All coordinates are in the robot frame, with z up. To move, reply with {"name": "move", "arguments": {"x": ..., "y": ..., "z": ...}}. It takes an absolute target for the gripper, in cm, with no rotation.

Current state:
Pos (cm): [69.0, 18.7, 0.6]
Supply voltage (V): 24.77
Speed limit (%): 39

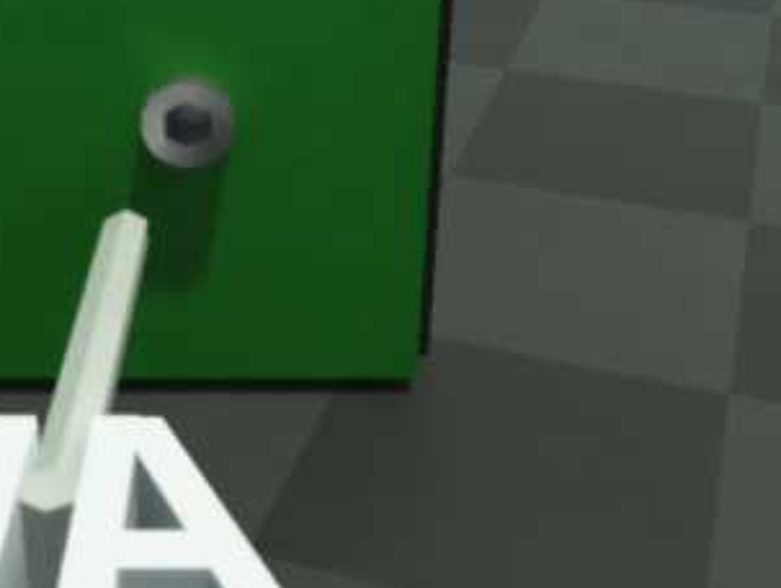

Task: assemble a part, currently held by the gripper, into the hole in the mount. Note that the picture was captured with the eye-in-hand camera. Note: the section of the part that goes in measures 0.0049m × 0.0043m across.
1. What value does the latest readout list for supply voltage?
24.77 V
